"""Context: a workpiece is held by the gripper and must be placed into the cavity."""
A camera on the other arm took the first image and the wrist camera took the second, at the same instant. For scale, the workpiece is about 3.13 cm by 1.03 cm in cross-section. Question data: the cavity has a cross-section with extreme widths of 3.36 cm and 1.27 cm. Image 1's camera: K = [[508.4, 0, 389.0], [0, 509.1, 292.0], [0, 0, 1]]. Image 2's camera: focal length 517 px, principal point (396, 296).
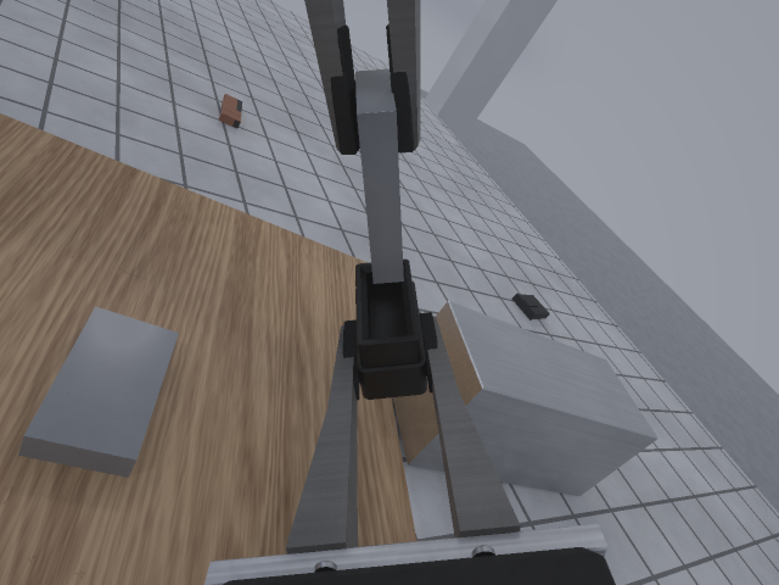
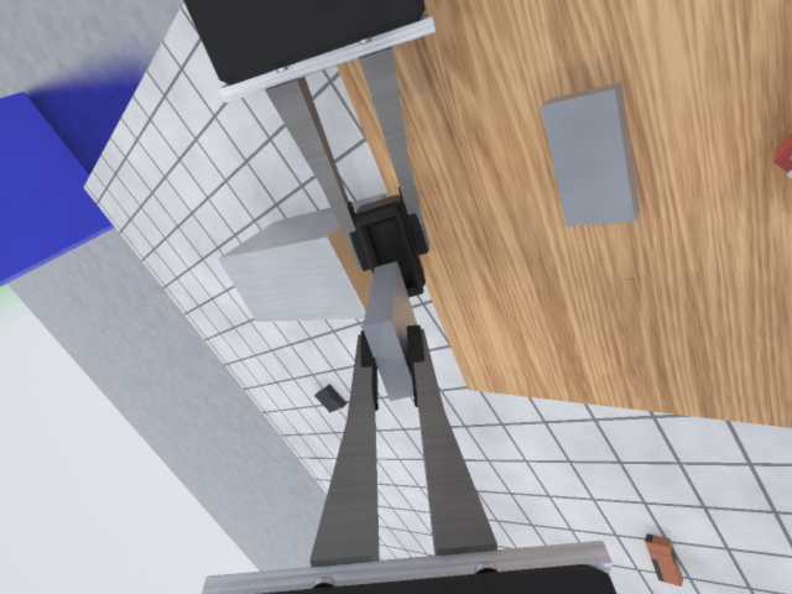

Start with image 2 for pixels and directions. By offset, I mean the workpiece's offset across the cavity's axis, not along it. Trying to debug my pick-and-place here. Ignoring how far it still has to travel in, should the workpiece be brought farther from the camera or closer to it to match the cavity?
Closer
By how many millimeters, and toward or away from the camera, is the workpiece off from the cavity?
14.6 mm away from the camera.
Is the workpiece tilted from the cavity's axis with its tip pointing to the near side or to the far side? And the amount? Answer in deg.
1° to the near side
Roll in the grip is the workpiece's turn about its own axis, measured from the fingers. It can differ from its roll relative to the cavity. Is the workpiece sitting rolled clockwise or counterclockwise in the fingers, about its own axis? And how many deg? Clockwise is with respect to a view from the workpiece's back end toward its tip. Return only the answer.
12° counterclockwise
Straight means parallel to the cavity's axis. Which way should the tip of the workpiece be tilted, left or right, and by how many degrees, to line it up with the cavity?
Left, 2 degrees
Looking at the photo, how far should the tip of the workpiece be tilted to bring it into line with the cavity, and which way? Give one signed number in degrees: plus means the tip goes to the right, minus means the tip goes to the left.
-2°
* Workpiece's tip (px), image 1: (386, 254)
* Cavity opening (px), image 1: (384, 297)
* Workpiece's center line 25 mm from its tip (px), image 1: (381, 193)
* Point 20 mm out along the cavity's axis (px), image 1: (379, 252)
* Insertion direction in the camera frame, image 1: [0.09, 0.73, 0.67]
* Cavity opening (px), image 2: (390, 259)
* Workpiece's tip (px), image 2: (396, 295)
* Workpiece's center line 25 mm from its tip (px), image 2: (394, 319)
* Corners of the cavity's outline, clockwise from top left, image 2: (366, 229), (393, 221), (414, 288), (388, 295)
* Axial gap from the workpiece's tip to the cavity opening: 7.6 mm
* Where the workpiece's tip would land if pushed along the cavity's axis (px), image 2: (396, 289)
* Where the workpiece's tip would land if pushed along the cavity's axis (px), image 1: (387, 270)
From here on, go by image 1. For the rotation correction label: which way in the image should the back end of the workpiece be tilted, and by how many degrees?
Left, 2°
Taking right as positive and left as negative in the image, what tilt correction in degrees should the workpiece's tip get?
2°
